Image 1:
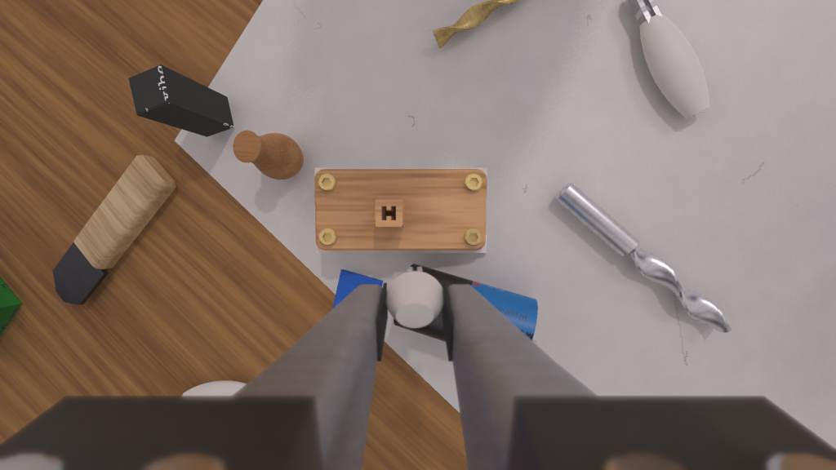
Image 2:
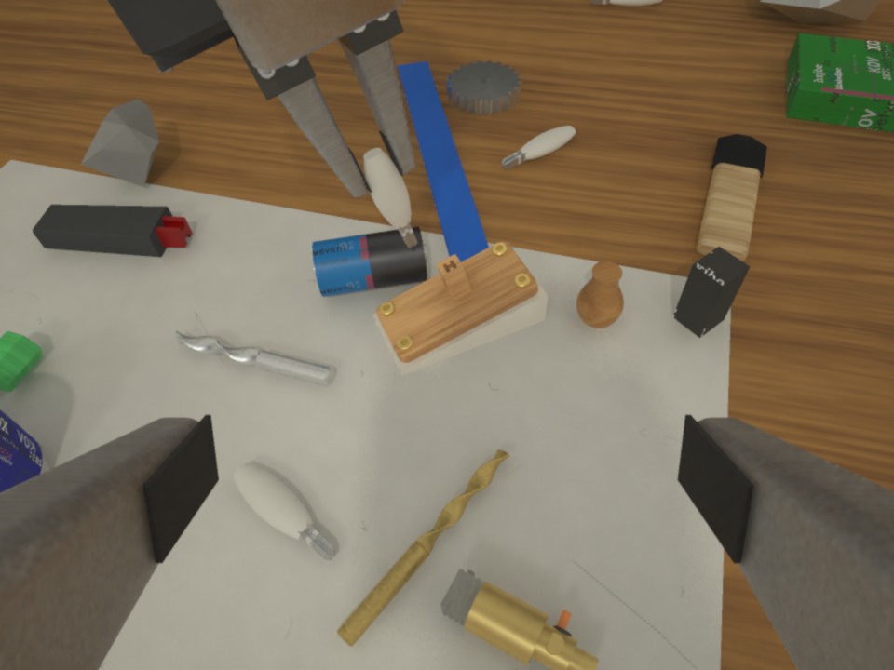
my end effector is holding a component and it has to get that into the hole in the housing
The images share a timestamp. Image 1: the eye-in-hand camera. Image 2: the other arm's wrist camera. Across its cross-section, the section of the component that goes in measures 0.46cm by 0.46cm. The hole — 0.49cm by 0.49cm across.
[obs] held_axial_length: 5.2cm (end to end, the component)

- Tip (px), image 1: (415, 272)
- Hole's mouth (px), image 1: (388, 213)
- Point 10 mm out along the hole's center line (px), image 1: (386, 212)
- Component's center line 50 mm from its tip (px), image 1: (414, 313)
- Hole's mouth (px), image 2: (449, 266)
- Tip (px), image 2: (412, 245)
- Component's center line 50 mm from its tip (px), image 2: (373, 157)
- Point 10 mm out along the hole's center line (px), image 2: (444, 250)
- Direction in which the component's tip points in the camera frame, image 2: [0.24, 0.53, 0.81]
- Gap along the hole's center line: 0.2 mm
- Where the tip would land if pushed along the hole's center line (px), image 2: (412, 245)
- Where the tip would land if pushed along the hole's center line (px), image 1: (415, 272)

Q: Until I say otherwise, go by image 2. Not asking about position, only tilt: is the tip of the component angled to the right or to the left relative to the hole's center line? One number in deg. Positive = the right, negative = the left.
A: 0

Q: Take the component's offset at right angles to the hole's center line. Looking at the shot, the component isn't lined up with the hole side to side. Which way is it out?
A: Left

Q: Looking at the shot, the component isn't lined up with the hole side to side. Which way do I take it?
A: Right

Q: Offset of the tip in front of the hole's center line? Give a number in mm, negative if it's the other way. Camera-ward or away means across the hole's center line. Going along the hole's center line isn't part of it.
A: -19.1
